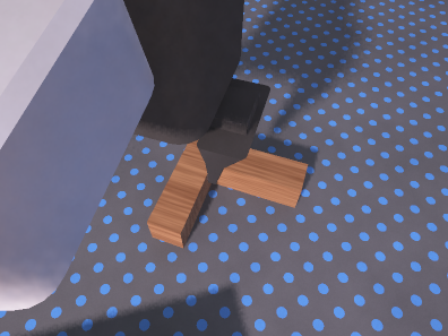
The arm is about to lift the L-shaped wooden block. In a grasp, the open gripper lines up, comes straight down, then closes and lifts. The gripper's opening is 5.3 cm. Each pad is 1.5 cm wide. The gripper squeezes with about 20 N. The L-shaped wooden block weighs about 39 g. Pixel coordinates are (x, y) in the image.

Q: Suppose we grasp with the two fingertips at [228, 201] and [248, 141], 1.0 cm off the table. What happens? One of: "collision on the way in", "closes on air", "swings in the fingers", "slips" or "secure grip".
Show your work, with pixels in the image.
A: Way in: clear.
The fingers overlap it by 1.2 cm from their tips.
Width at the pads: 2.1 cm
Once gripped, the pads press on it head-on.
Weight: about 39 g
Center of mass: [220, 181], 1.7 cm horizontally from the middle of where it's gripped
The pads can hold that.
Answer: secure grip
